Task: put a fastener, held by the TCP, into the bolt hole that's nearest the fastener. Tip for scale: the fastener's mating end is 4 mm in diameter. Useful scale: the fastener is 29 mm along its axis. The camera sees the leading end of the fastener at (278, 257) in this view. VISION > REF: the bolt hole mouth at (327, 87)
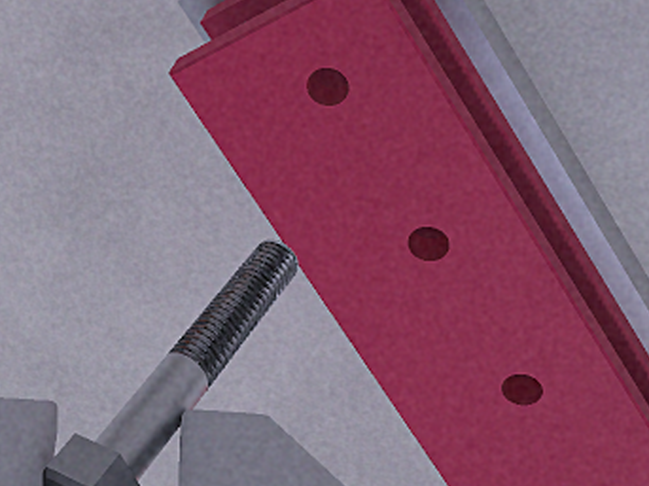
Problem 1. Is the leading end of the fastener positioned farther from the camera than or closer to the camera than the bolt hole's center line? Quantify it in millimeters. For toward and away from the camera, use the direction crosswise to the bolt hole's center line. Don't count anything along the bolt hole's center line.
Closer, 2.5 mm
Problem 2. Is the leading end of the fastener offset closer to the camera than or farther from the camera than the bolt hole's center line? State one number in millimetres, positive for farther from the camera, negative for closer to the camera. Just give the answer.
-2.5
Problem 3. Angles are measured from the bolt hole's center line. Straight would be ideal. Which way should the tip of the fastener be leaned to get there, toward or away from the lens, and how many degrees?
Away from the lens, 8°
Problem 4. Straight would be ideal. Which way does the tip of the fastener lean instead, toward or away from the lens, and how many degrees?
Toward the lens, 8°
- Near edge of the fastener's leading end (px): (282, 240)
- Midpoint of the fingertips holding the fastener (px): (119, 423)
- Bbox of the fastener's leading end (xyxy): [257, 237, 299, 277]
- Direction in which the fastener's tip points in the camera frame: [0.54, -0.41, 0.73]
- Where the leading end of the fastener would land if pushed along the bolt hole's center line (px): (330, 68)
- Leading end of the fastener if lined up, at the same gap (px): (275, 282)
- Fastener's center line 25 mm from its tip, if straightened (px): (216, 485)
